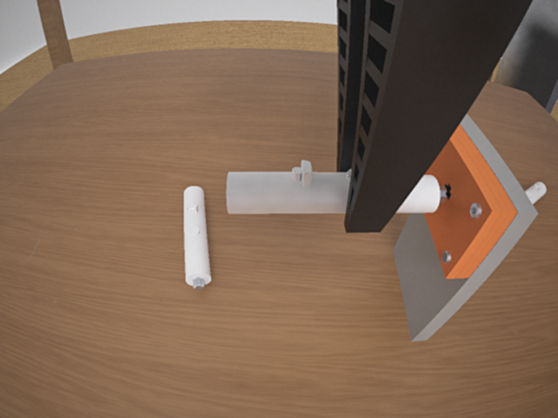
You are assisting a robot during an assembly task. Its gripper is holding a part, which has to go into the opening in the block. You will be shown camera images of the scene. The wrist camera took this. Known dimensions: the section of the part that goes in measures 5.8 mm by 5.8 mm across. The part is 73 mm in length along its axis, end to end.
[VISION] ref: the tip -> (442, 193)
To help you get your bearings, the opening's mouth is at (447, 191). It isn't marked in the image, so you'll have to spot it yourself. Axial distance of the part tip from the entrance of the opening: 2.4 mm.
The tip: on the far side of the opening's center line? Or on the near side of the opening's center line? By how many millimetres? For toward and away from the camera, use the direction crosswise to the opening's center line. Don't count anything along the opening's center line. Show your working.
Tip at (442, 193), opening at (447, 191)
Gap along the axis ≈ 2.4 mm
Pushed straight in, it lands at (448, 194)
Its miss has a component of 1.5 px to the near side
Scale that way ≈ 1.35 px/mm
Offset = 1.5 / 1.35 = 1.1 mm
Answer: Near side, 1.1 mm

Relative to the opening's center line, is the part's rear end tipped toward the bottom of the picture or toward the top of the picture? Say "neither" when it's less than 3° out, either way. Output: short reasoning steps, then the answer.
Tip at (442, 193)
50 mm back along its center line: (302, 192)
If it were straight, that would be at (302, 186)
The difference has a component of 6.3 px toward the bottom of the picture
At about 3.15 px/mm, that's 6.3 / 3.15 = 2.0 mm
Its rear end leans asin(2.0 / 50) = 2° that way, so its tip points toward the top of the picture
Answer: neither

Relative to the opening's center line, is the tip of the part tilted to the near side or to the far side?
Far side
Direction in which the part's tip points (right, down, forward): [1.00, 0.00, 0.04]
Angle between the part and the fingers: 90°
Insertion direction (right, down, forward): [1.00, 0.04, 0.00]
